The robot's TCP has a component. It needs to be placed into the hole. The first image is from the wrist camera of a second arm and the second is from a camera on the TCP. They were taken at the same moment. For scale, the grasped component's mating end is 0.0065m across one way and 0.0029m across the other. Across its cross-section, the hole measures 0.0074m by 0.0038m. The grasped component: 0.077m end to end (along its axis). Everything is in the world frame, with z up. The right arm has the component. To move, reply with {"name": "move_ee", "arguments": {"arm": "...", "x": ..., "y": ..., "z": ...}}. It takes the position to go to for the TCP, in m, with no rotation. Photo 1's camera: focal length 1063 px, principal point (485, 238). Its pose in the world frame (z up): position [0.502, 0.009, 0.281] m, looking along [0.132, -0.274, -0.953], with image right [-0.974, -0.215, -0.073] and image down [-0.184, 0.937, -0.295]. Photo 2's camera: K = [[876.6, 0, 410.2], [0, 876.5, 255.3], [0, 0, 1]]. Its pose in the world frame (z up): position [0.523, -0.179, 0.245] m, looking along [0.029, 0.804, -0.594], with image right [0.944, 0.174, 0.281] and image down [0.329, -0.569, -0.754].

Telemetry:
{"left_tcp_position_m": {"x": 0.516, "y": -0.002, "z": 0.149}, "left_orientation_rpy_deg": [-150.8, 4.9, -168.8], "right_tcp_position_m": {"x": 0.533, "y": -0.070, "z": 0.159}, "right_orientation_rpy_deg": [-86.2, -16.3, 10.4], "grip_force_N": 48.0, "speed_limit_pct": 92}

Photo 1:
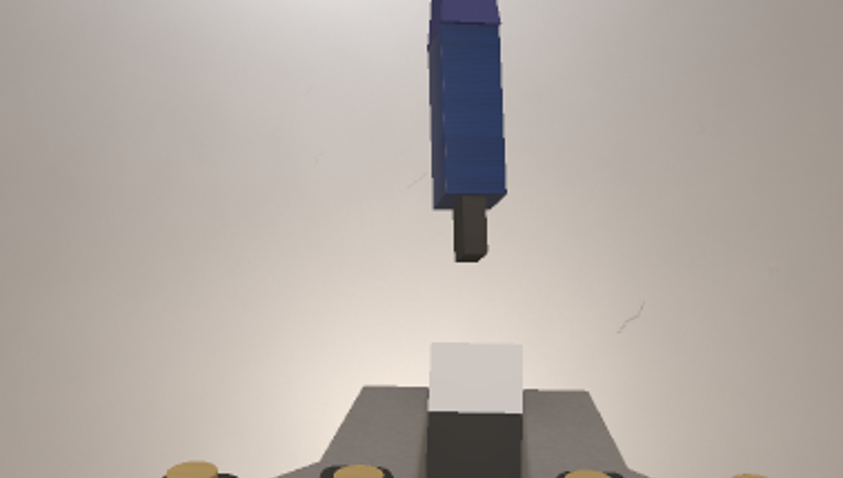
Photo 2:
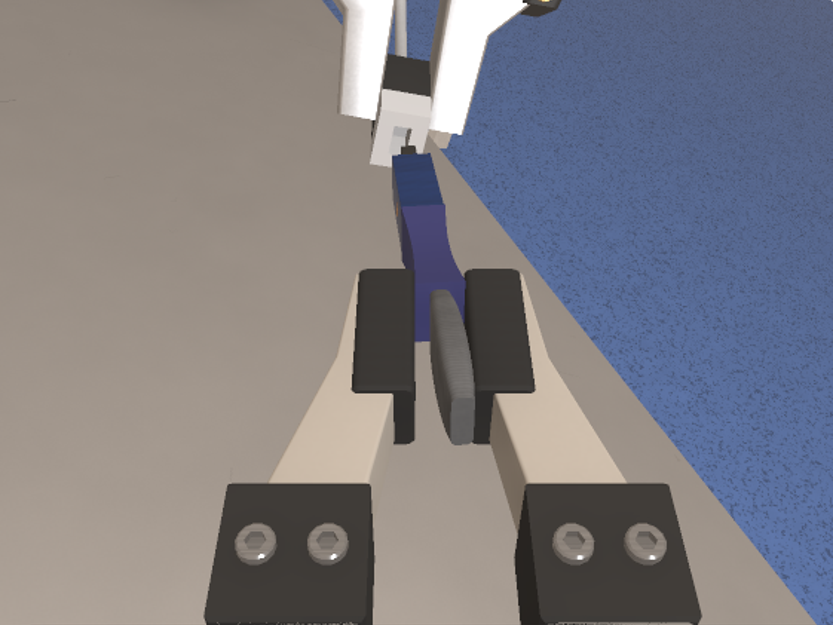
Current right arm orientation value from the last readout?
[-86.2, -16.3, 10.4]

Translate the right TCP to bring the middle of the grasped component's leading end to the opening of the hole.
{"name": "move_ee", "arguments": {"arm": "right", "x": 0.530, "y": -0.058, "z": 0.156}}

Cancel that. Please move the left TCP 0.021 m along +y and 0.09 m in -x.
{"name": "move_ee", "arguments": {"arm": "left", "x": 0.426, "y": 0.019, "z": 0.149}}
